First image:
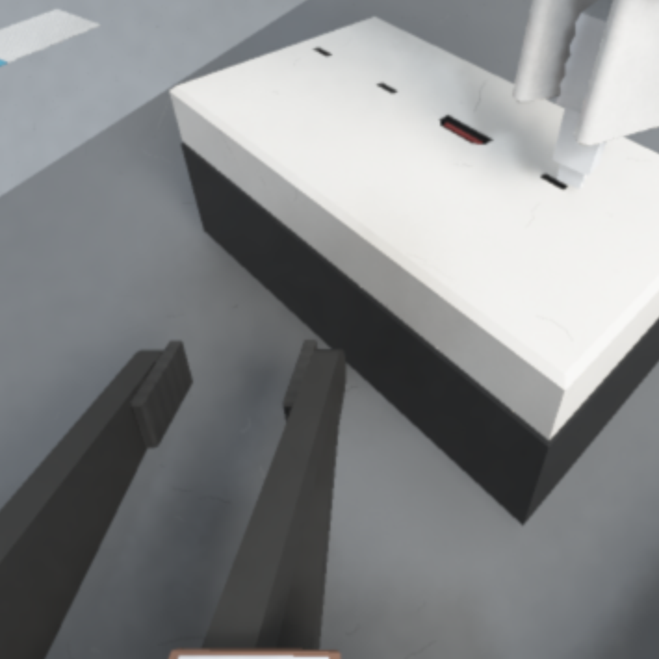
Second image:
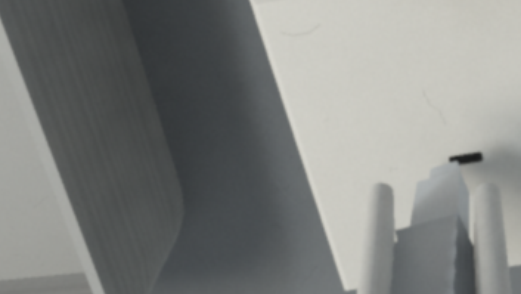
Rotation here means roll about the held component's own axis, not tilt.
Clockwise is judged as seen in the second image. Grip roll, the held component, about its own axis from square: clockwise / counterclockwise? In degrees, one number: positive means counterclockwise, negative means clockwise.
22
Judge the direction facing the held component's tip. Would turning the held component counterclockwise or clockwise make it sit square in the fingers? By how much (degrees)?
22 deg counterclockwise
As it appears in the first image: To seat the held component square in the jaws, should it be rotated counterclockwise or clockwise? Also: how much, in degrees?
22 deg clockwise
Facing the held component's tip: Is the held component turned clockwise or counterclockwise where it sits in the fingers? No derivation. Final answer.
clockwise
